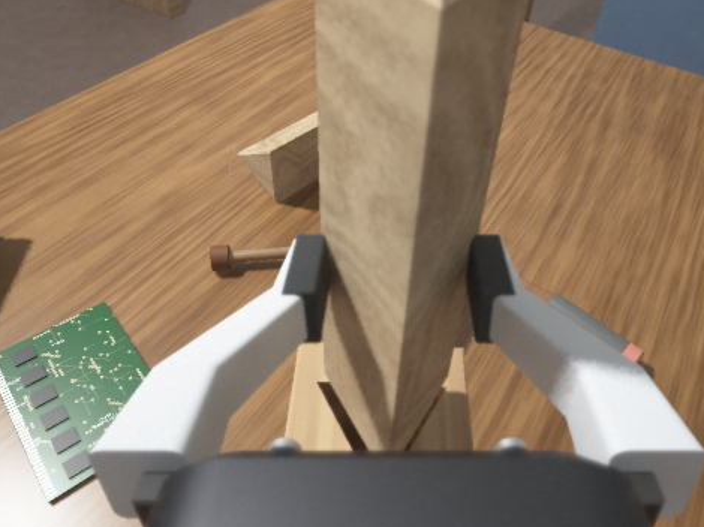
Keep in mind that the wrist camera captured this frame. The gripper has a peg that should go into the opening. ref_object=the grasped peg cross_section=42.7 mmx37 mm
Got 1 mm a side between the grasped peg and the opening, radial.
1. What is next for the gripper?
Tilt the peg's rear end 4° toward the camera, pivoting on its tip. Move the peg 1 mm left and 1 mm toward the camera. Then push it straight in.
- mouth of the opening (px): (381, 419)
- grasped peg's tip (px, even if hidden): (386, 407)
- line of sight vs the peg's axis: 33°
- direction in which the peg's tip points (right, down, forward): [-0.07, 0.75, 0.65]
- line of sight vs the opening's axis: 28°
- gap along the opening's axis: 6 mm
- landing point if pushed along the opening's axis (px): (385, 416)
